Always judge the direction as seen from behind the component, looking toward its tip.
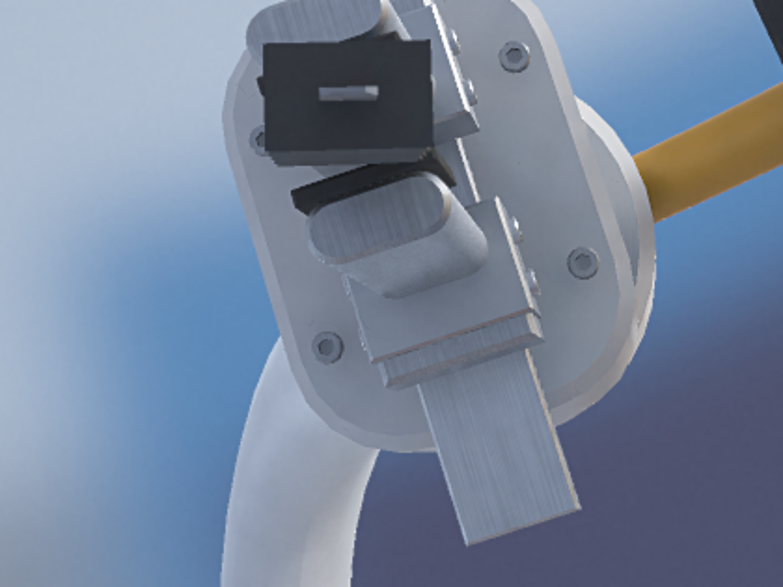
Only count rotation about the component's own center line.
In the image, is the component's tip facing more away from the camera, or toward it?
toward
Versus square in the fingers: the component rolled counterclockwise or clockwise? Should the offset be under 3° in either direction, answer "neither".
counterclockwise
